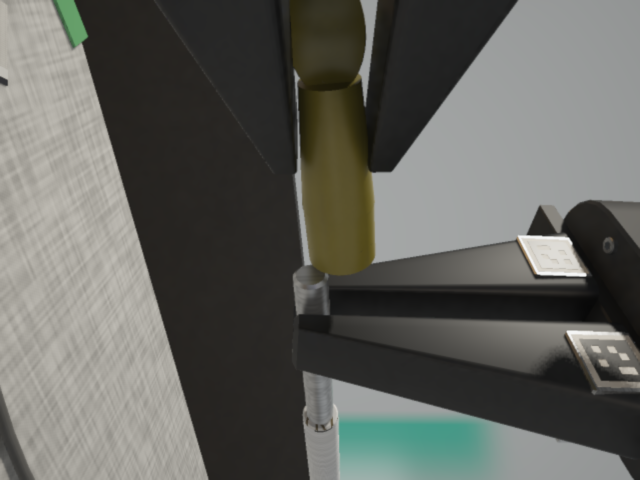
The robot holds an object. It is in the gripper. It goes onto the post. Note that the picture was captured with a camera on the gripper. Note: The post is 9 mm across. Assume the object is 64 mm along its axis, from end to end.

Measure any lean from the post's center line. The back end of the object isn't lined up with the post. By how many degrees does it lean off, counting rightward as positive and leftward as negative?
-3°
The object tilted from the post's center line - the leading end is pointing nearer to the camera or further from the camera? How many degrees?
Nearer, 4°
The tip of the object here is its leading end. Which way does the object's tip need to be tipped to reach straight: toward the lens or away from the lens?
Away from the lens, by 4°.
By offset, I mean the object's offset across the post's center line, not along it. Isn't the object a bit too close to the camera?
No
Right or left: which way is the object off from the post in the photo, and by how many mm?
Right, 8.3 mm
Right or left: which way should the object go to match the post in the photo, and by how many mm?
Left, 8.3 mm
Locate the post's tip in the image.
(310, 274)
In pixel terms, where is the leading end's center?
(342, 254)
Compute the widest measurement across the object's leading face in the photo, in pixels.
66 px
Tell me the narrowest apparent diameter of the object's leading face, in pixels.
40 px
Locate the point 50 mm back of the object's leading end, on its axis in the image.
(327, 56)
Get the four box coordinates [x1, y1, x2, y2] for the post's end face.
[295, 264, 324, 285]
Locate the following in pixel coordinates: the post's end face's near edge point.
(310, 285)
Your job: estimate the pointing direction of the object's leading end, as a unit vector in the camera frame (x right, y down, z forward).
[0.09, 0.81, 0.59]
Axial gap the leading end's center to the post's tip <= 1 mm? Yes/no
Yes
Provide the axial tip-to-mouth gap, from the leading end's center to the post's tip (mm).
0.8 mm
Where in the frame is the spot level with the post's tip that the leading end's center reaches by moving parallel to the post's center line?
(342, 256)
